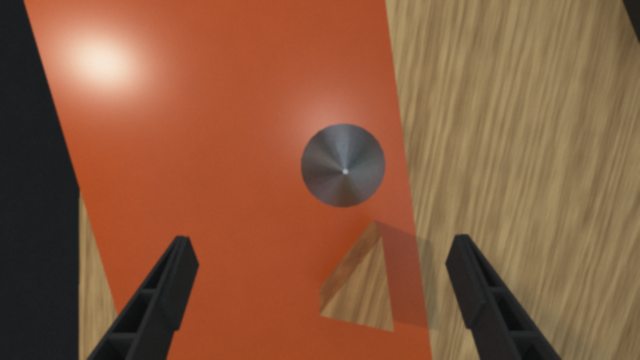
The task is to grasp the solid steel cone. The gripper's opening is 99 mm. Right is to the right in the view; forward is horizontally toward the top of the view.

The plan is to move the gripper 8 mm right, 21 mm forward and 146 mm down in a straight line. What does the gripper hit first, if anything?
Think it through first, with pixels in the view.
Path of the gripper's tip: [321, 249] to [332, 155]
Height above the table: 145 mm to -1 mm
After 143 mm, a finger hits the table at [399, 165].
Answer: The table
